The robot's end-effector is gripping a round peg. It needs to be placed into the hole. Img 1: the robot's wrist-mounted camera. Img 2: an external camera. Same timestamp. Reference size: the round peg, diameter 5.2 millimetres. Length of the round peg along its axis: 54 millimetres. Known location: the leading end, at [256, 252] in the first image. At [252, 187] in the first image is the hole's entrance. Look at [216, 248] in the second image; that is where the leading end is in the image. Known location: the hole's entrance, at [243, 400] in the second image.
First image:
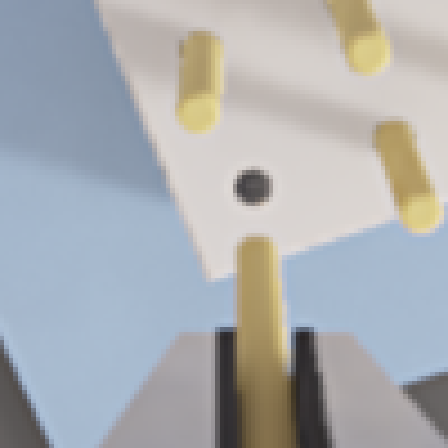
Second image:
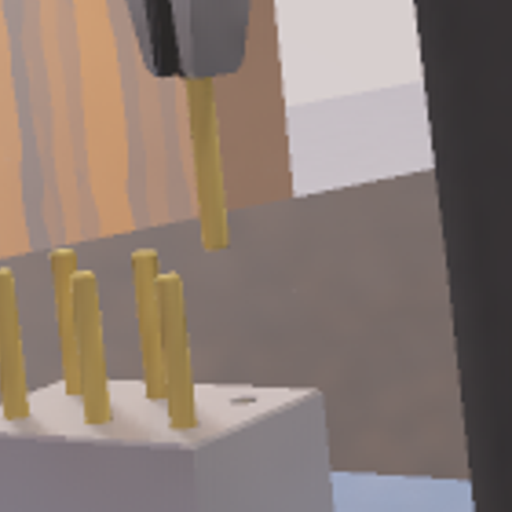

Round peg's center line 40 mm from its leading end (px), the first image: [265, 417]
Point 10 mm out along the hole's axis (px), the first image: [254, 213]
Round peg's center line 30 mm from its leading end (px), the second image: [200, 93]
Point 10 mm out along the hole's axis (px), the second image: [238, 350]
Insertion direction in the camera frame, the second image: [0.11, 0.97, 0.22]
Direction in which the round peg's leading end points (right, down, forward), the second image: [0.11, 0.97, 0.22]
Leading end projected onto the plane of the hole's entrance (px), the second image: [232, 403]
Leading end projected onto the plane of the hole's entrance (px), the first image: [251, 168]
